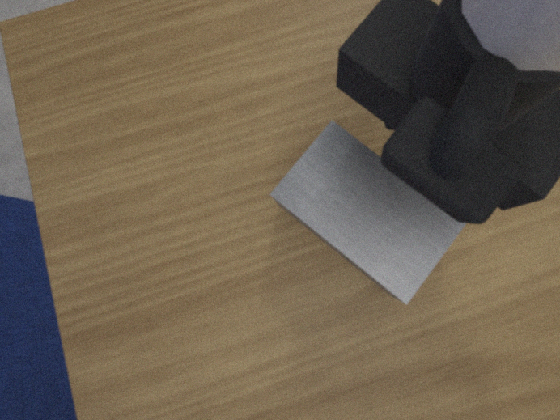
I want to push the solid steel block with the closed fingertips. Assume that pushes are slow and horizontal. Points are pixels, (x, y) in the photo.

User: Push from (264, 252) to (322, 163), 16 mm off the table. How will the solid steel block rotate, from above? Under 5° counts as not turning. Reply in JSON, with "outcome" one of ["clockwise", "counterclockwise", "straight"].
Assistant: {"outcome": "clockwise"}
